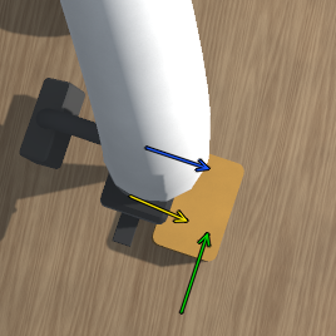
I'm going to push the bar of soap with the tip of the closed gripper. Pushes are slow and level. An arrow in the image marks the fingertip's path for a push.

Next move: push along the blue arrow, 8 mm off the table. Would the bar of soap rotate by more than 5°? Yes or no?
Yes
